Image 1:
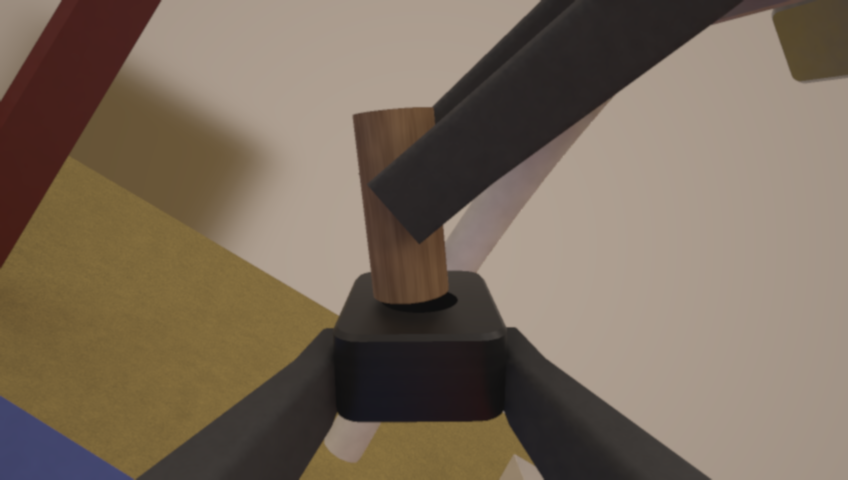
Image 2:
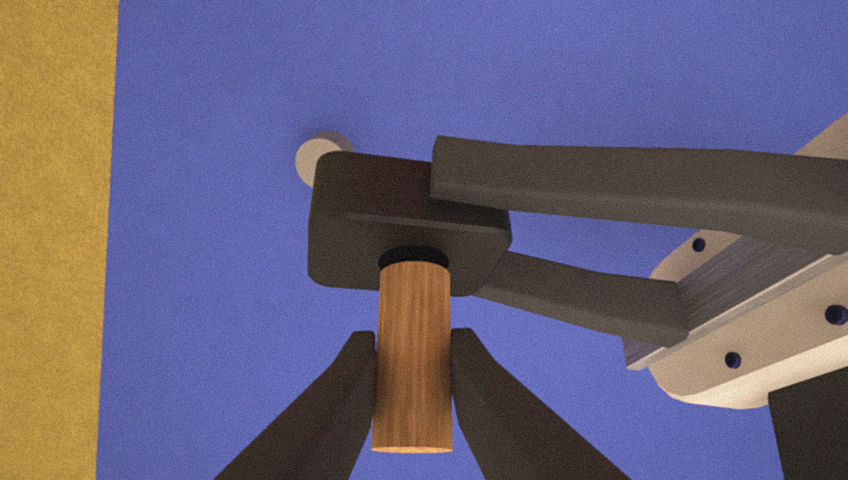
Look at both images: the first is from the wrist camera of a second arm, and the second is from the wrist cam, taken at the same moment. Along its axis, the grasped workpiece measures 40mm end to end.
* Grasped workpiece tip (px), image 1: (411,291)
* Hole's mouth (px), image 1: (419,299)
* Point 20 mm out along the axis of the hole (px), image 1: (419,214)
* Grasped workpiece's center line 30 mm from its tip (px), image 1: (397,158)
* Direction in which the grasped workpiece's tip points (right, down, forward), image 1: [0.09, 0.97, 0.21]
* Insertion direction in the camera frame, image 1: [0.00, 0.98, 0.21]
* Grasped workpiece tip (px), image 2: (415,275)
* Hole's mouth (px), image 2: (413,263)
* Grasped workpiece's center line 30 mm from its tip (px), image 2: (412,401)
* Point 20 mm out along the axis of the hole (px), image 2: (414,341)
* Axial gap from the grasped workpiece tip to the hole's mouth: 2.3 mm
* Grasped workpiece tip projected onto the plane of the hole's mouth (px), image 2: (415,267)
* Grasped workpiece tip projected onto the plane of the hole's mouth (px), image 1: (411,300)
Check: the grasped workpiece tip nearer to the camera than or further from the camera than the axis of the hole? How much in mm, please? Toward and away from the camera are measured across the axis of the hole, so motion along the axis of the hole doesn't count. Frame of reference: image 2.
Further, 2.1 mm
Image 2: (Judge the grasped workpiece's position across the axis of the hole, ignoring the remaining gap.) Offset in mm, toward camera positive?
-2.1 mm
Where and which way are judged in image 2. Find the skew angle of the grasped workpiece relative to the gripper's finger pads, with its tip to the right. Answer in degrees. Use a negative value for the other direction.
+3
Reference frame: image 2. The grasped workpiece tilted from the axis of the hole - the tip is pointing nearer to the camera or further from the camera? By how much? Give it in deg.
Nearer, 5°
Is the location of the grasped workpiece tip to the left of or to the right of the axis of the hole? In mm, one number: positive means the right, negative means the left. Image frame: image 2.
+0.3
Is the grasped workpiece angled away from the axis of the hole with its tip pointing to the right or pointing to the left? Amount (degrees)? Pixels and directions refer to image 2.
Right, 1°
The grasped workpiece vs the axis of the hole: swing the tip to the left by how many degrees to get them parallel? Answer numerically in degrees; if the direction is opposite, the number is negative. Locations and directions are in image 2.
+1
